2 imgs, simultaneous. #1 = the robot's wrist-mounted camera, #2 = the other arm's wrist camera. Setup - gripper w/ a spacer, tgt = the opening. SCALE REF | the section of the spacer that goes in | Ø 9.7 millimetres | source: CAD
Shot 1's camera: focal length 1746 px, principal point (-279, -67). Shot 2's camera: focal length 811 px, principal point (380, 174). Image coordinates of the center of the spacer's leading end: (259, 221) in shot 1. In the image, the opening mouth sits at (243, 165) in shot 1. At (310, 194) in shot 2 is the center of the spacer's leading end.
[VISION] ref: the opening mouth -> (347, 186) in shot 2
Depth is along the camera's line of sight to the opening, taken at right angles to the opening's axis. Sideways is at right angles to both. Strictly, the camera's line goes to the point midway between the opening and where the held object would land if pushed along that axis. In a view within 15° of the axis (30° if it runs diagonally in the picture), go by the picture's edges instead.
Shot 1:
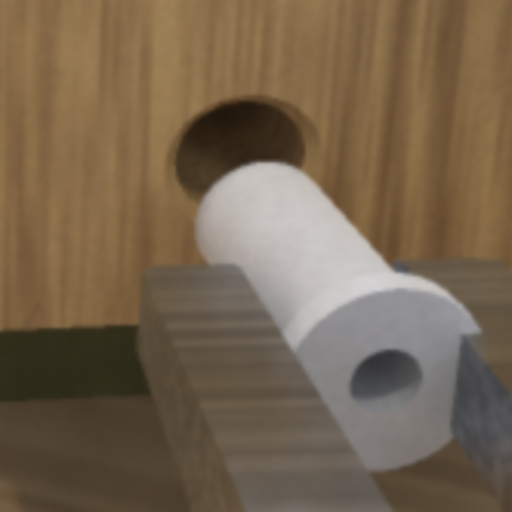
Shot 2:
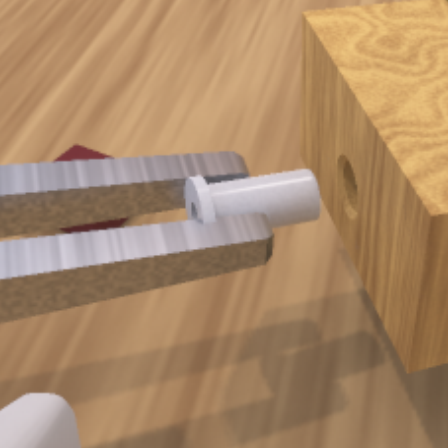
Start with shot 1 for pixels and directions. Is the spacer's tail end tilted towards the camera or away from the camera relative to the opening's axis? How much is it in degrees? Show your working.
If it were straight, the spacer would be seen about 36° from end-on
It's seen about 34° from end-on
Its tail end leans 36 - 34 = 2° towards the camera, so its tip points away from the camera
Answer: towards, 2°

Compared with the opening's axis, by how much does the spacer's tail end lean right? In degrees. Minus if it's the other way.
+6

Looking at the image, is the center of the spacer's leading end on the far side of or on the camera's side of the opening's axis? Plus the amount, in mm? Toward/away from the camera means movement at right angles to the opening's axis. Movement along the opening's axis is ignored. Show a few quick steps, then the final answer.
Shot 1: tip at (259, 221), opening at (243, 165)
Shot 2: tip at (310, 194), opening at (347, 186)
Let g be the gap along the axis, d the offset away from shot 1's camera, and s the offset to the right in shot 1
s ≈ -1.0 mm
In shot 1 it looks 4.2 mm out along the axis: 0.56 g + 0.83 d + 0.01 s = 4.2
In shot 2 it looks 6.8 mm out along the axis: 0.96 g + 0.07 d - 0.27 s = 6.8
Solving: g = 6.8 mm, d = 0.5 mm
Answer: far side, 0.5 mm
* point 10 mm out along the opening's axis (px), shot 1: (282, 234)
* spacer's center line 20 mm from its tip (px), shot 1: (376, 369)
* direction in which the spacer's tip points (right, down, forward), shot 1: [-0.07, -0.31, 0.95]
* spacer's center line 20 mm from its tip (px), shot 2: (202, 213)
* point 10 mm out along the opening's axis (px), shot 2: (294, 196)
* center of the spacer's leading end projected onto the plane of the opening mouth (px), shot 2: (345, 188)
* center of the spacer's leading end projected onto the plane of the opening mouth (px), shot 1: (234, 175)

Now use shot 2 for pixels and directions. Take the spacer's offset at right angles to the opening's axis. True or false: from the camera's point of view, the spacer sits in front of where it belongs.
False

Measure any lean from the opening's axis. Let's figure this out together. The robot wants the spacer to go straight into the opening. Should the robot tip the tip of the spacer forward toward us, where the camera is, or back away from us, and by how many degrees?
Forward toward us, 6 degrees.

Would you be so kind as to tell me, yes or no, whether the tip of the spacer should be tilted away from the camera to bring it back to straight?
No
